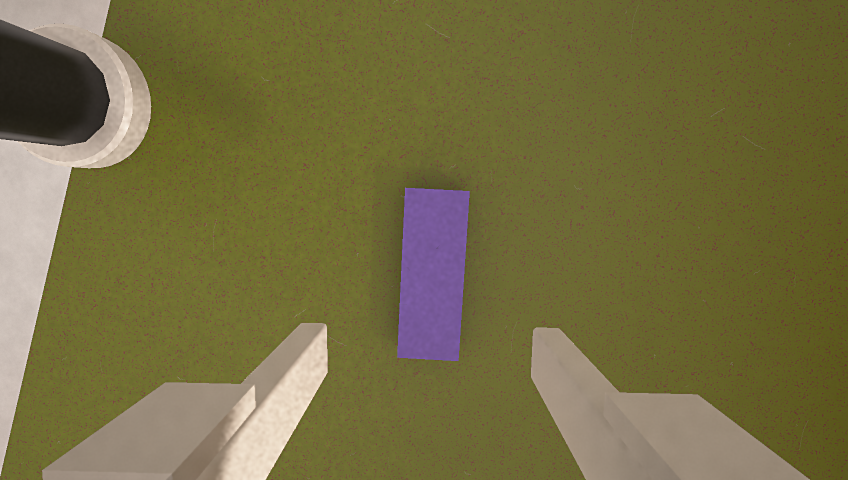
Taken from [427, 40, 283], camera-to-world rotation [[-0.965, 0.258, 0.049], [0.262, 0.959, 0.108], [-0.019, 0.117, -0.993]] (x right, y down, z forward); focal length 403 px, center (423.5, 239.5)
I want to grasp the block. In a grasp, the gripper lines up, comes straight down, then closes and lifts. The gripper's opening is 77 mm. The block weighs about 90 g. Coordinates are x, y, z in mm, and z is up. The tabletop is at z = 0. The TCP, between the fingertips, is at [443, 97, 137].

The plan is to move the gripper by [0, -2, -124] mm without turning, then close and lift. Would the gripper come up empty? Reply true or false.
false
